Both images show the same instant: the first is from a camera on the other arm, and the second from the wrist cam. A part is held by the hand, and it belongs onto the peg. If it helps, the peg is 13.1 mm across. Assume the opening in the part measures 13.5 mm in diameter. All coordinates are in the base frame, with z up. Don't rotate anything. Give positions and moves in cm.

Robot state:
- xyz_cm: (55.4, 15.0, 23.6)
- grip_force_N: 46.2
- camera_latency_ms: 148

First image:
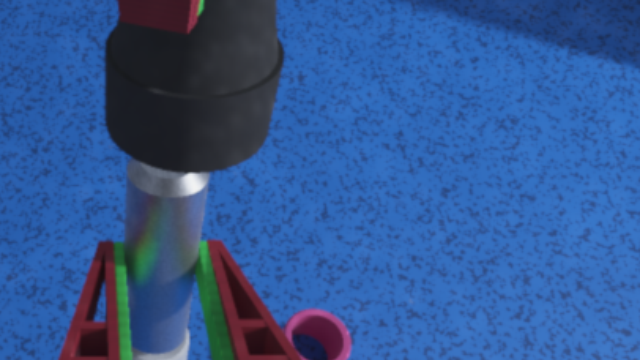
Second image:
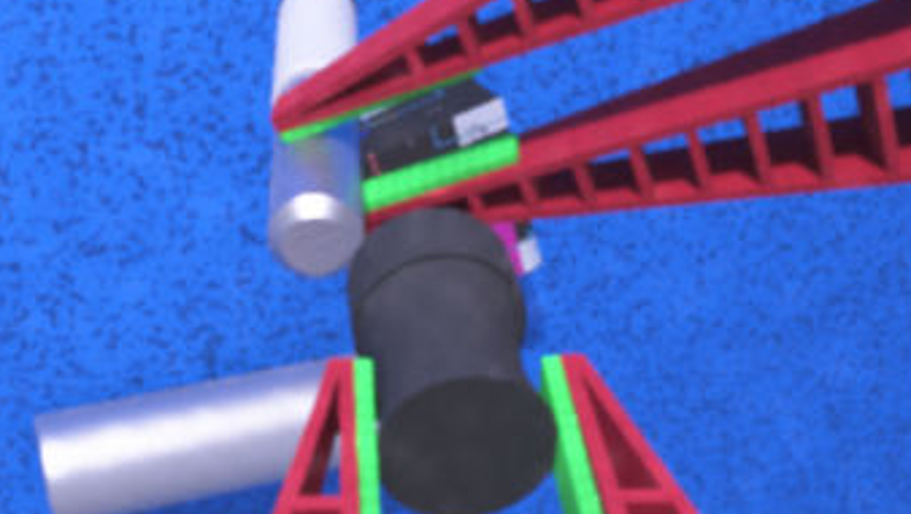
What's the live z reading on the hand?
23.6 cm

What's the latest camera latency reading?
148 ms
